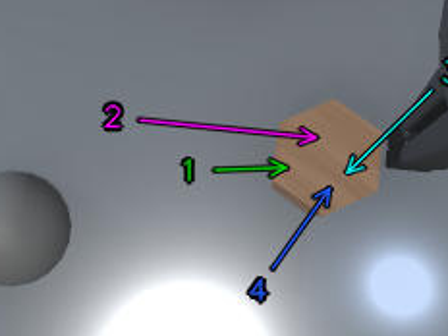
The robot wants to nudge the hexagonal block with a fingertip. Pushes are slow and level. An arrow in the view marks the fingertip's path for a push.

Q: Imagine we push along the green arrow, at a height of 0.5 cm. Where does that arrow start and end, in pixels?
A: From [214, 170] to [285, 167]

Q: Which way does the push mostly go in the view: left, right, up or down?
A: right

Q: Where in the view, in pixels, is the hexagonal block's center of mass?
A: [321, 162]

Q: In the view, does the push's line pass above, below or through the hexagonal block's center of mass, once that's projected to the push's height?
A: Through it

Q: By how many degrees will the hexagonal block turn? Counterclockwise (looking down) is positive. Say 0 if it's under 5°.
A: 0
